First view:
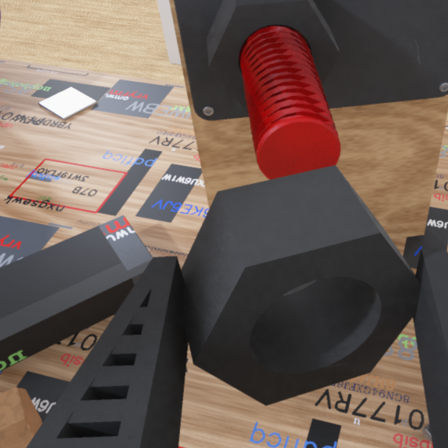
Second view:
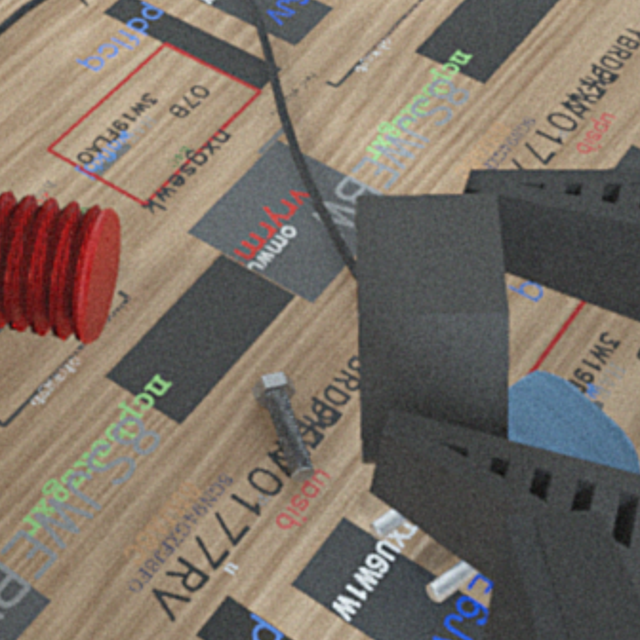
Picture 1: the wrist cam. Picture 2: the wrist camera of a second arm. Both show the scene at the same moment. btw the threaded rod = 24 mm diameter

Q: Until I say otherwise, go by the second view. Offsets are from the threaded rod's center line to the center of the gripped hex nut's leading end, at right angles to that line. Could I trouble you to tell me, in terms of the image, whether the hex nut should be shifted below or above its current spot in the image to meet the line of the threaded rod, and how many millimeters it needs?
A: Above, 2.2 mm

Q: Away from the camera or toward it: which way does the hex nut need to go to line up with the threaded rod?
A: away

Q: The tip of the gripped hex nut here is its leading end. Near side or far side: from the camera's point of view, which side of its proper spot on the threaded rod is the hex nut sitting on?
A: Near side

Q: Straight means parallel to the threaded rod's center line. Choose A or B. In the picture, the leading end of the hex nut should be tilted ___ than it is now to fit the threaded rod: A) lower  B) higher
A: B

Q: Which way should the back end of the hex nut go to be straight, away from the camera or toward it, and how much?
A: Toward the camera, 2 degrees.

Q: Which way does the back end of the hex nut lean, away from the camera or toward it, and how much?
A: Away from the camera, 2 degrees.

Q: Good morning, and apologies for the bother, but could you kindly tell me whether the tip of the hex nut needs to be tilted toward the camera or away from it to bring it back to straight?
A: Away
